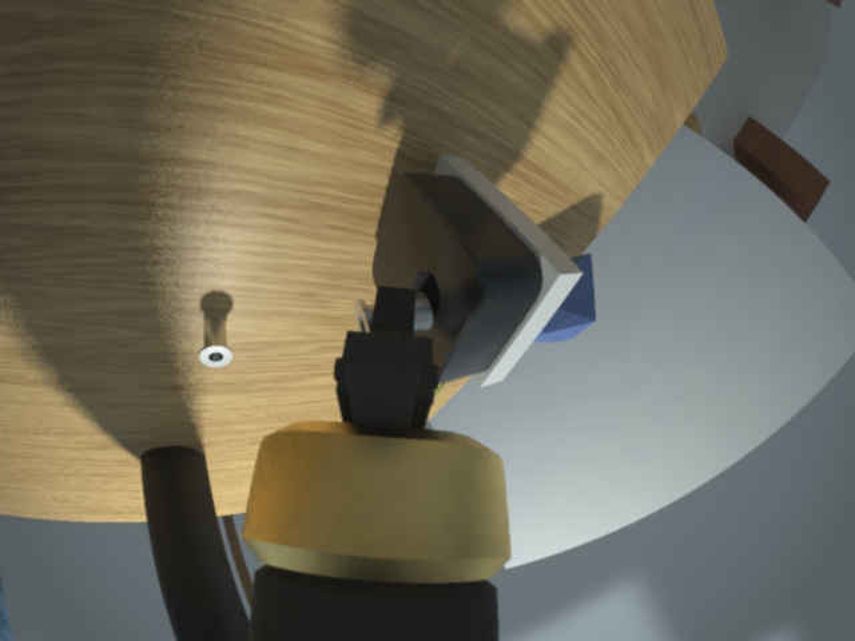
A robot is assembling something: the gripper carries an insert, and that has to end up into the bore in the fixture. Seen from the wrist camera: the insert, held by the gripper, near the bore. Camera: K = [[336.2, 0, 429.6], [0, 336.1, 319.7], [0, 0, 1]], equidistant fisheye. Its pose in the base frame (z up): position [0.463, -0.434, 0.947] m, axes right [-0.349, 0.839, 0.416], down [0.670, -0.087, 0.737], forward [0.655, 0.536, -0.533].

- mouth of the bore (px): (426,295)
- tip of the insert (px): (424,310)
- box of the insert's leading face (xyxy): [416, 292, 432, 329]
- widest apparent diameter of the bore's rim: 46 px
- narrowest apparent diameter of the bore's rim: 22 px
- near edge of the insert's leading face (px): (431,310)
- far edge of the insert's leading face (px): (417,310)
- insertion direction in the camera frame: [0.87, -0.14, 0.48]
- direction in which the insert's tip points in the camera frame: [0.89, -0.24, 0.38]
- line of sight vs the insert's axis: 68°
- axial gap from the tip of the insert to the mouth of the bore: 4 mm
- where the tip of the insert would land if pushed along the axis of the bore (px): (432,309)
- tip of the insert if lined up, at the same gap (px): (418,296)

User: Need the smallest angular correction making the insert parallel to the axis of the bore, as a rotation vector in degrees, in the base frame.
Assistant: [1, 0, -9]

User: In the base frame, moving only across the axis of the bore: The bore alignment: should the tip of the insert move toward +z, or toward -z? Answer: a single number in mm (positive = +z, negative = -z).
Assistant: -6

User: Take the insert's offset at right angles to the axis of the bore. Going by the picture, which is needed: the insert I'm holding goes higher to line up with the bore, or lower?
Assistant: higher

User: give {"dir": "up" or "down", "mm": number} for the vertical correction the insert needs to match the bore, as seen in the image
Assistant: {"dir": "up", "mm": 6}

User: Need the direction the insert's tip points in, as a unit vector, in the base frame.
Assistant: [-0.23, 0.97, -0.01]

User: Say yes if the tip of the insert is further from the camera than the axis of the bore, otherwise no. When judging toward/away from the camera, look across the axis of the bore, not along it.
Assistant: no

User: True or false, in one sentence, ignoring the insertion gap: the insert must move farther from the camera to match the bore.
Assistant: True, it must move farther from the camera.

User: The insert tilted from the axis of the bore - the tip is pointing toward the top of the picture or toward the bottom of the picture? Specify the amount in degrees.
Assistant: up, 6°

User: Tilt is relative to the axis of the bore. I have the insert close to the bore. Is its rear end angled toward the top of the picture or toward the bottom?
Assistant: Bottom
